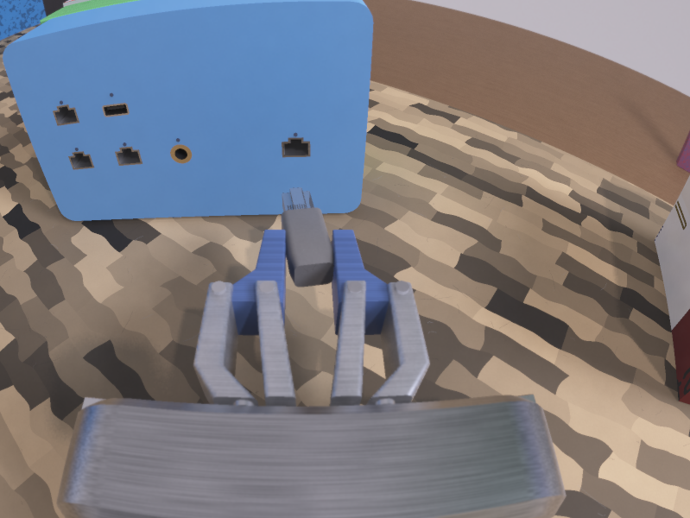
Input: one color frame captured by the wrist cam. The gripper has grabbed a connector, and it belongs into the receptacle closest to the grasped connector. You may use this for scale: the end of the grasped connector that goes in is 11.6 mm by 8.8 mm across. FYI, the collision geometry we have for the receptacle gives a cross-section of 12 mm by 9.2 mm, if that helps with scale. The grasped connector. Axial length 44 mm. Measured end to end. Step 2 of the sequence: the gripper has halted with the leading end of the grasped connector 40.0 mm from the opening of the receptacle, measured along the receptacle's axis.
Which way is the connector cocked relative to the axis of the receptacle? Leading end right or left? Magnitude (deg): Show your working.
Leading end at [295, 197]
30 mm back along its center line: [307, 246]
If it were straight, that would be at [295, 247]
The difference has a component of 11.9 px right
At about 2.7 px/mm, that's 11.9 / 2.7 = 4.4 mm
Its rear end leans asin(4.4 / 30) = 8° that way, so its leading end points left
Answer: Left, 8 deg

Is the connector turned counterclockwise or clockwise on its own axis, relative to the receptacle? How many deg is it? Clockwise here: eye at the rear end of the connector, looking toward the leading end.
Clockwise, 1 deg
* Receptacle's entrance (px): [296, 149]
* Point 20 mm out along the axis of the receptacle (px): [295, 171]
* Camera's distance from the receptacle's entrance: 21.5 cm
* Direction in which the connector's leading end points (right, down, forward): [-0.15, -0.69, 0.71]
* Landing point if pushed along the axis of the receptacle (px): [296, 149]
